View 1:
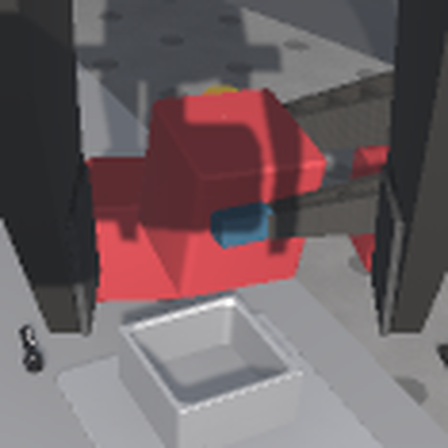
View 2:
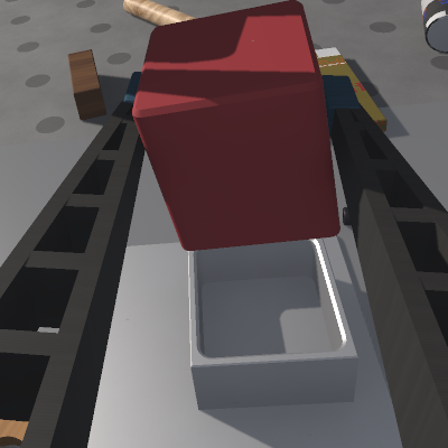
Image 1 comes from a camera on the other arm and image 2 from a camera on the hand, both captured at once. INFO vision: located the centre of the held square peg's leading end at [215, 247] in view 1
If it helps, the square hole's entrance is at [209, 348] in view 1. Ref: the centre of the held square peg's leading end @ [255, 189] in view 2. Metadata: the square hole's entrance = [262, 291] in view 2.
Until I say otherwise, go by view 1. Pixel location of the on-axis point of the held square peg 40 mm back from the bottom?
[235, 147]
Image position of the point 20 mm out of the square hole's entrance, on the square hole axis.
[212, 303]
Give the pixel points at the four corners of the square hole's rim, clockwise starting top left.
[129, 329], [232, 299], [291, 368], [182, 404]
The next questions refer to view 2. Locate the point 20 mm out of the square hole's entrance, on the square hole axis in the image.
[260, 249]
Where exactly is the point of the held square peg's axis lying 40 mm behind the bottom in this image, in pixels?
[228, 73]
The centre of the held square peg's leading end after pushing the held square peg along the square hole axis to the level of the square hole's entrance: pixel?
[260, 288]
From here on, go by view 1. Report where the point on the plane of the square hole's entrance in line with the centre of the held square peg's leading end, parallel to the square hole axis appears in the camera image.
[207, 350]
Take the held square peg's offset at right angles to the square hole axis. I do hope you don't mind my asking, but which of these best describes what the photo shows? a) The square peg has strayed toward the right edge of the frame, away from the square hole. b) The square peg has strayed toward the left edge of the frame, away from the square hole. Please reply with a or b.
b
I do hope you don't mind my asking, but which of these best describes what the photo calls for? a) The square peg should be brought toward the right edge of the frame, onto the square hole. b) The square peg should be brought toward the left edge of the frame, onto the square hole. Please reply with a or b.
a
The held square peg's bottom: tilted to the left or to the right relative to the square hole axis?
left
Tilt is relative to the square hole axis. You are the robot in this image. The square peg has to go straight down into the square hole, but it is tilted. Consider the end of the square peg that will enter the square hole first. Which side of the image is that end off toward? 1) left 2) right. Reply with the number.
1
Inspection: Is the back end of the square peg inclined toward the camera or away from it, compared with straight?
The back end is inclined 6° toward the camera.
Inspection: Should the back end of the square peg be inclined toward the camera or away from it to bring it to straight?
The back end should be inclined 6° away from the camera.
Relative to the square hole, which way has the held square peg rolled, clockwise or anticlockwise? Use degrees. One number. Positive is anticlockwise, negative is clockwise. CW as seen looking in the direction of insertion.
-5
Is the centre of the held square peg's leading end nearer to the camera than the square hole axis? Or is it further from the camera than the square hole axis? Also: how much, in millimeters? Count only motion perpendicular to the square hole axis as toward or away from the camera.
nearer, 0.9 mm
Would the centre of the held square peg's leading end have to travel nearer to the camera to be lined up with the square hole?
no
